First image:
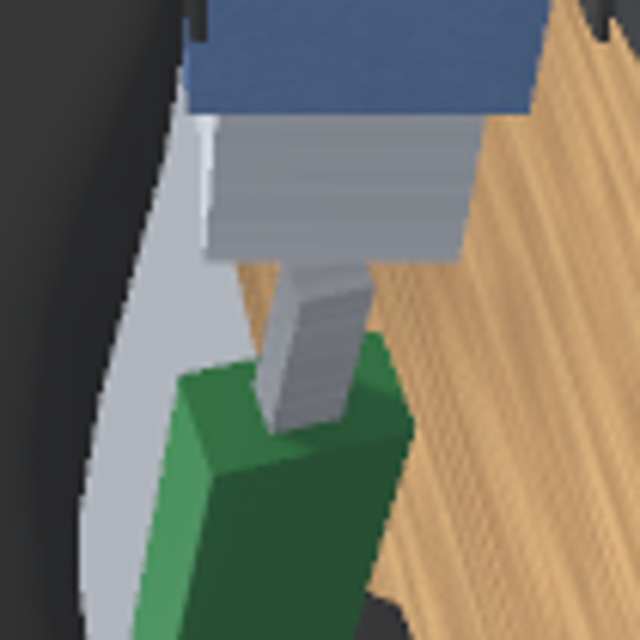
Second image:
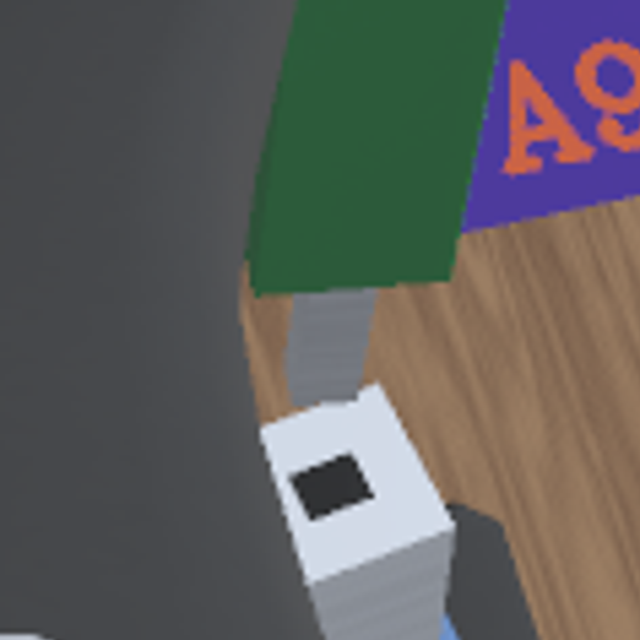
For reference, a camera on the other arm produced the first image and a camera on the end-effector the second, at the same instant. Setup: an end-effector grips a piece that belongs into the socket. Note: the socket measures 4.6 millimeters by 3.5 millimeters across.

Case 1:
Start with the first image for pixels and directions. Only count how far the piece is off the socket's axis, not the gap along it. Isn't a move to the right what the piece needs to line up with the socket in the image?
No
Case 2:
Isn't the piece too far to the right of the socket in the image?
Yes
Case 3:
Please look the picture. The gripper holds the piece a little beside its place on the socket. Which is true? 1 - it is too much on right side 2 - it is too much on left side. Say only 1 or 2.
1
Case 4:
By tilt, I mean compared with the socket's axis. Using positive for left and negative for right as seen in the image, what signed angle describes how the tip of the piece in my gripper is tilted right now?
-3°
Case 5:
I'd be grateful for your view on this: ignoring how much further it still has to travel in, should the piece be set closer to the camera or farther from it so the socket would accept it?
closer
